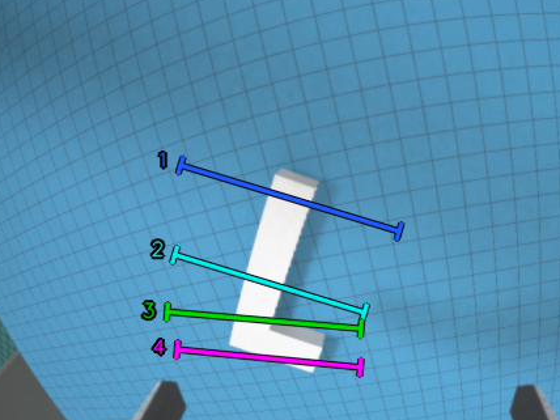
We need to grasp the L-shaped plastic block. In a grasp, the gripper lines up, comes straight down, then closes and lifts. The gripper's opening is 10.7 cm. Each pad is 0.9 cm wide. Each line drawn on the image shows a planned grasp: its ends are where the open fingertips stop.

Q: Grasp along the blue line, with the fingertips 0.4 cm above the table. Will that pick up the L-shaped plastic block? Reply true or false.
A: true
